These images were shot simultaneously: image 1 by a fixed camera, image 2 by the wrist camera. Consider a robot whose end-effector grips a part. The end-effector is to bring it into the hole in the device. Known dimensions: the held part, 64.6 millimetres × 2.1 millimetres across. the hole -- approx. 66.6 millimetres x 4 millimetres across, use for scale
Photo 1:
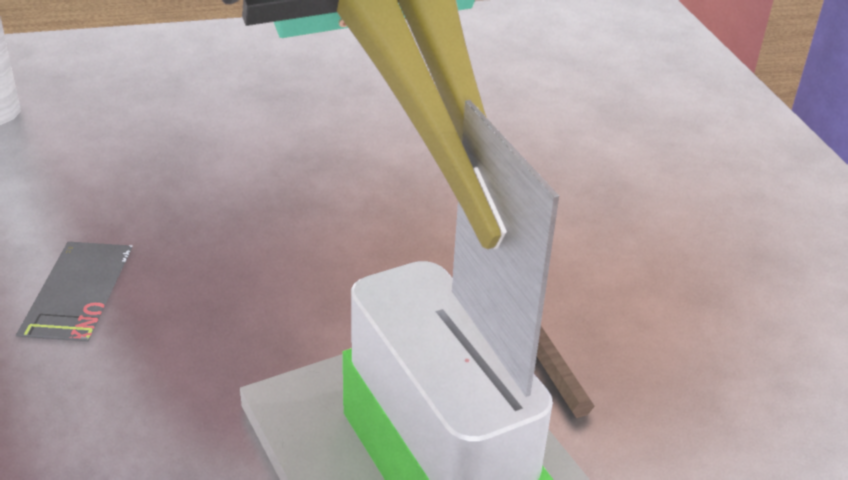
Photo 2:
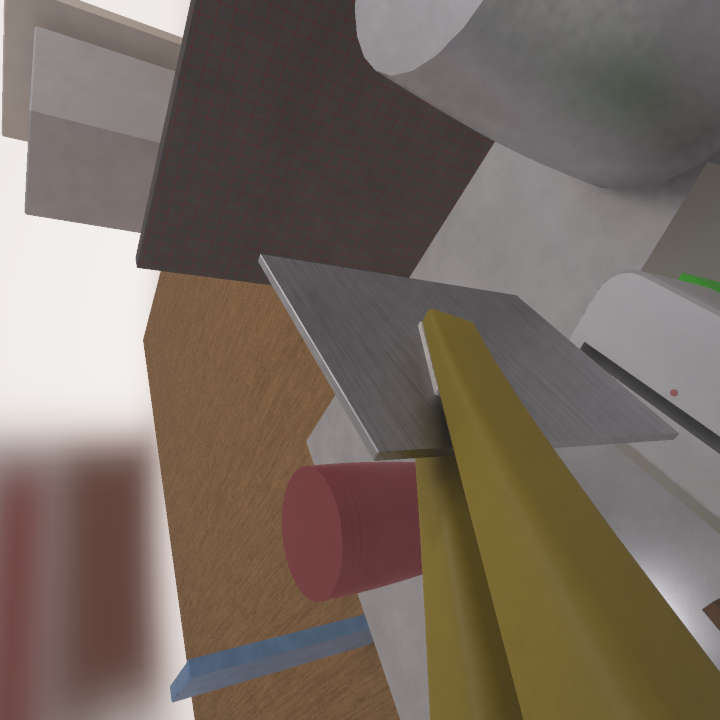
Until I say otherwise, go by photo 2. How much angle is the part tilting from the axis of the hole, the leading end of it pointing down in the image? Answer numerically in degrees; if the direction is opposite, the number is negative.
0.0
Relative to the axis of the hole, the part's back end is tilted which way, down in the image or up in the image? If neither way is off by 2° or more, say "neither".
neither
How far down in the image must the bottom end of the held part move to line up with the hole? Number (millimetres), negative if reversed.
13
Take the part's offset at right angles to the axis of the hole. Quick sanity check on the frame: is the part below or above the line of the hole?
Above
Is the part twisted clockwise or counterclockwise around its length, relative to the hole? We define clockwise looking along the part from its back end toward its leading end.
Clockwise
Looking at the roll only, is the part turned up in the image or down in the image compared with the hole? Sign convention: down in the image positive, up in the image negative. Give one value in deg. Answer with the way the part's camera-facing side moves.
4.3
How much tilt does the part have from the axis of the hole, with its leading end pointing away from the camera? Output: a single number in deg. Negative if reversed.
0.0
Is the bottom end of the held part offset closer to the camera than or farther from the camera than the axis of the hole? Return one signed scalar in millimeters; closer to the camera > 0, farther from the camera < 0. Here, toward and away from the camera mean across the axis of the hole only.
-10
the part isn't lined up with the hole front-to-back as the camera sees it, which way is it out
back, away from the camera
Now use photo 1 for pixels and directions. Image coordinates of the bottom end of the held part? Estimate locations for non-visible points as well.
(488, 340)
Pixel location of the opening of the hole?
(476, 357)
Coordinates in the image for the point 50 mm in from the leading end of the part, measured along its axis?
(499, 239)
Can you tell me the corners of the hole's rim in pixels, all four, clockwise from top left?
(434, 311), (442, 308), (523, 408), (515, 411)
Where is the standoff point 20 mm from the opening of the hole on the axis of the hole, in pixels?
(480, 321)
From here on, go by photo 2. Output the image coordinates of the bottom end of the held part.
(584, 357)
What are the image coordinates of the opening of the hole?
(664, 405)
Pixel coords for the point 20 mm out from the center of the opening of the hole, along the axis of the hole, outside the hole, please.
(626, 406)
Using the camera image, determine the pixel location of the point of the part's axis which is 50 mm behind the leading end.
(455, 347)
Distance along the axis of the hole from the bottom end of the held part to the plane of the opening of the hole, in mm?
25 mm
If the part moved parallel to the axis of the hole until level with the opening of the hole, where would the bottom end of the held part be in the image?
(632, 360)
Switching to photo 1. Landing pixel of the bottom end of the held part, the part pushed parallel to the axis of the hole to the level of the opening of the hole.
(484, 385)
